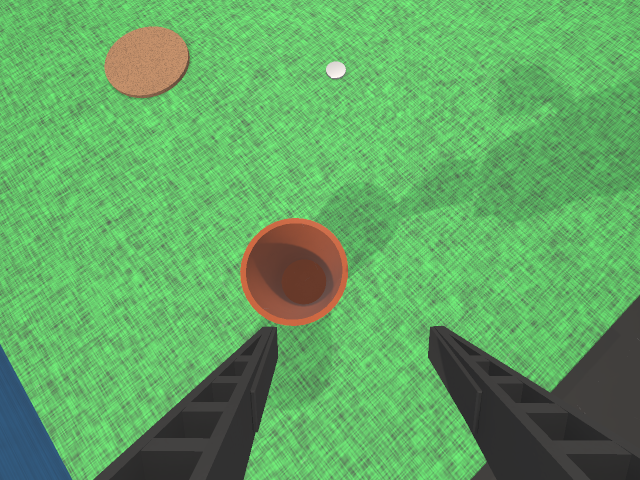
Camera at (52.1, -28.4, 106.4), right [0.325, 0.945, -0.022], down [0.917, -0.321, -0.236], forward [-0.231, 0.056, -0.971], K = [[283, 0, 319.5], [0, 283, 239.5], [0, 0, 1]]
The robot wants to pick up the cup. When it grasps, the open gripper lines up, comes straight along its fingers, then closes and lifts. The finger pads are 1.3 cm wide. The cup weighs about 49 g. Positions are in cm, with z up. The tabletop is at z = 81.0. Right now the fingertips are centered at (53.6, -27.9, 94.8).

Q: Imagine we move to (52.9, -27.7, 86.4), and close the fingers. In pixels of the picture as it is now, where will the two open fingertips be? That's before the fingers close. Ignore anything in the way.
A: (298, 318) and (383, 317)

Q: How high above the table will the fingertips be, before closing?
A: 5.4 cm

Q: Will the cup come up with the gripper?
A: No
